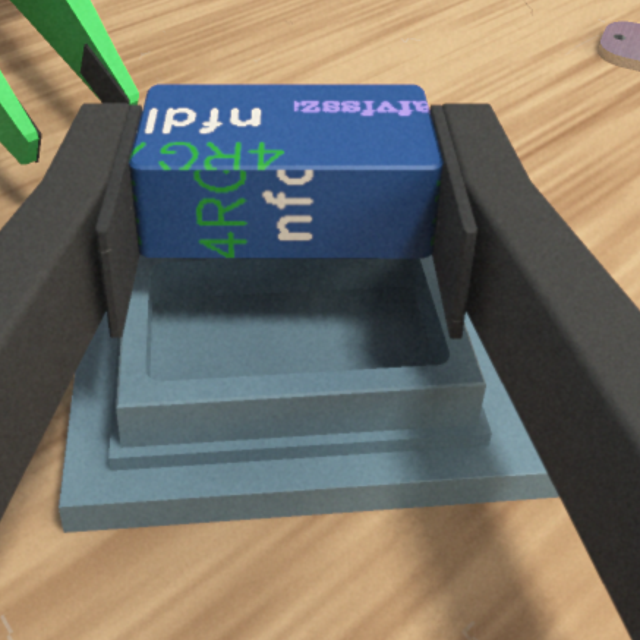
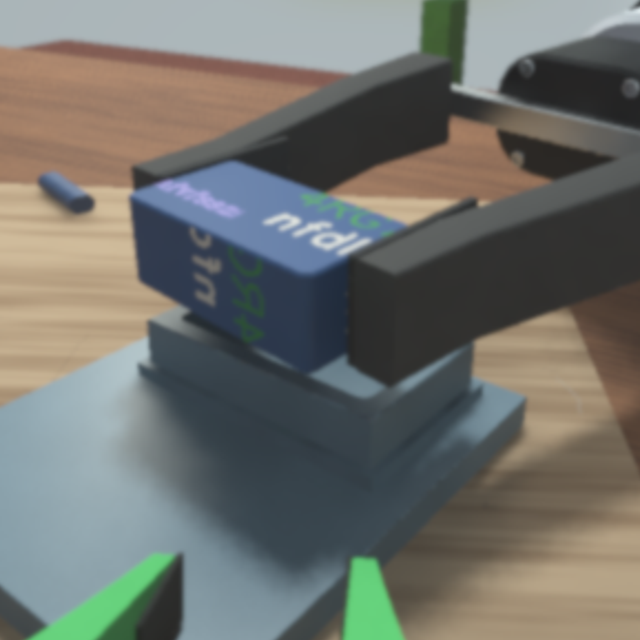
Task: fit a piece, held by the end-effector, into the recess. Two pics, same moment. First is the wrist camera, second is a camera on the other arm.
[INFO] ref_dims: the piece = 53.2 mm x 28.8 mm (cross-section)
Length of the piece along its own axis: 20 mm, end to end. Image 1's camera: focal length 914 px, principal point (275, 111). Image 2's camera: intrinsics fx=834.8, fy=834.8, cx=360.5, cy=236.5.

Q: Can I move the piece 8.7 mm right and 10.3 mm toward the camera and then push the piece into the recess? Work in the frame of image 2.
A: Not yet. That move goes the wrong way. Swing the piece's top 3° away from the camera, pivoting on its lower end. Turn it 6° counterclockwise, as seen from its top. Shift the piece 8.7 mm right and 10.3 mm away from the camera. Then slide it straight in.
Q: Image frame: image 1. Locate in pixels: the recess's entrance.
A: (292, 310)
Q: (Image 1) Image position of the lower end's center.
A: (285, 211)
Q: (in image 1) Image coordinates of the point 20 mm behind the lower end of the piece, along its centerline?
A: (285, 122)
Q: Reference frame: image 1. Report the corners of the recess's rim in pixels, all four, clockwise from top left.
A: (149, 263), (417, 250), (453, 364), (145, 382)
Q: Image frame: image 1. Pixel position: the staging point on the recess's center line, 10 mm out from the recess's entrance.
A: (294, 271)
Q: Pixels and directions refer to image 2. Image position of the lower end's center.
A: (267, 299)
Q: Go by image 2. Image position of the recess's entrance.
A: (308, 329)
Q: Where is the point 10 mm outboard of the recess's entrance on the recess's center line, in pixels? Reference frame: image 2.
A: (308, 289)
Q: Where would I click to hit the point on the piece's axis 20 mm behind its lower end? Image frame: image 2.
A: (264, 209)
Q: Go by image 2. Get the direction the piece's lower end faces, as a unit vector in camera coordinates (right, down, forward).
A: [-0.01, 0.91, 0.42]
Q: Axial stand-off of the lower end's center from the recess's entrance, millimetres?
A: 13.0 mm
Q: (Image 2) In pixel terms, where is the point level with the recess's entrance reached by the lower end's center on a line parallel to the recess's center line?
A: (268, 353)
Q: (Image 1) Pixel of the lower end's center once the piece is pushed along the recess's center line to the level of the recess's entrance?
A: (284, 261)
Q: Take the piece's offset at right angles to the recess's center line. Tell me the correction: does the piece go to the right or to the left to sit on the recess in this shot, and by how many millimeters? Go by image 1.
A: To the right, 1.9 millimeters
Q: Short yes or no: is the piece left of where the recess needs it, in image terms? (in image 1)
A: Yes
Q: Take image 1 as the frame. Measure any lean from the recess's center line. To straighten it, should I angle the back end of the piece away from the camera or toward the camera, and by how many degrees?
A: Toward the camera, 3 degrees
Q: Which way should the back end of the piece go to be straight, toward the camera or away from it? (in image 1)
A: Toward the camera, by 3°.
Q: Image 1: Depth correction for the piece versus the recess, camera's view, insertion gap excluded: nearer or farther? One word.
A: nearer
